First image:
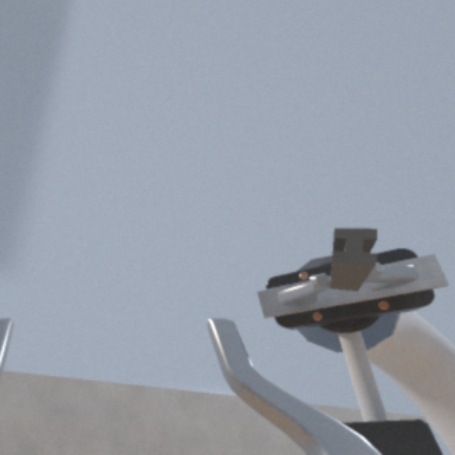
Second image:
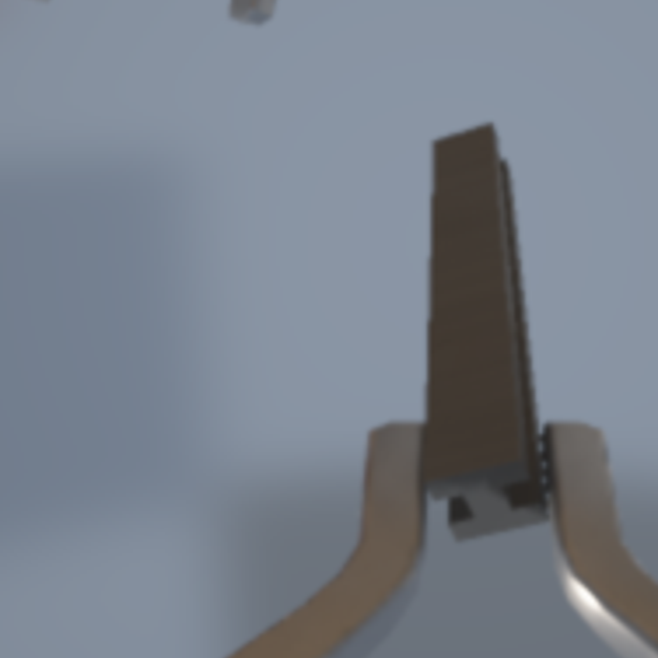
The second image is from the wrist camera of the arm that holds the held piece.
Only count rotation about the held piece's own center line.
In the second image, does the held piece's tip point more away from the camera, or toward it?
away
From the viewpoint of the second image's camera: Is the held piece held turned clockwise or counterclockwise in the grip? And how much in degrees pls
counterclockwise, 20°
